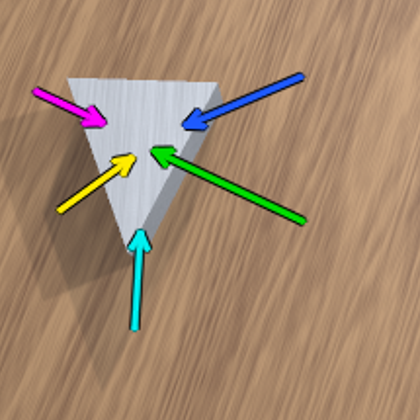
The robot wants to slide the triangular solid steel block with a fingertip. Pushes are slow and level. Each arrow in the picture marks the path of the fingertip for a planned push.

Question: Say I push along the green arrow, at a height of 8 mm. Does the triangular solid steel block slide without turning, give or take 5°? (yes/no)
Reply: yes
